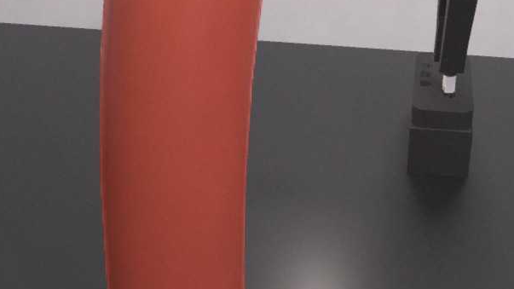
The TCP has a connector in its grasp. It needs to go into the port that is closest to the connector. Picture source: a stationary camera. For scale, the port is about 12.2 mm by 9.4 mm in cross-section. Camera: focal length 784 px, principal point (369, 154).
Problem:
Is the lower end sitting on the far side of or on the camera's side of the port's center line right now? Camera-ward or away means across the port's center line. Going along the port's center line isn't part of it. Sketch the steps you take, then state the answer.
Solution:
Lower end at (447, 90), port at (448, 94)
Gap along the axis ≈ 1.9 mm
Pushed straight in, it lands at (447, 93)
Its miss has a component of 1.7 px away from the camera
Scale that way ≈ 0.48 px/mm
Offset = 1.7 / 0.48 = 3.5 mm
=> far side

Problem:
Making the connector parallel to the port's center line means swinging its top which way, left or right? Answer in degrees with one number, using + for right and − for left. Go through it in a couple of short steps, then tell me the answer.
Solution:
Lower end at (447, 90)
10 mm back along its center line: (448, 79)
If it were straight, that would be at (448, 80)
The difference has a component of 0.1 px left
At about 1.2 px/mm, that's 0.1 / 1.2 = 0.1 mm
Its top leans asin(0.1 / 10) = 1° that way, so its lower end points right
=> 1
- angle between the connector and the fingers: 6°
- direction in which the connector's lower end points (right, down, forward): [-0.04, 0.92, 0.39]
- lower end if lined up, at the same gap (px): (448, 92)
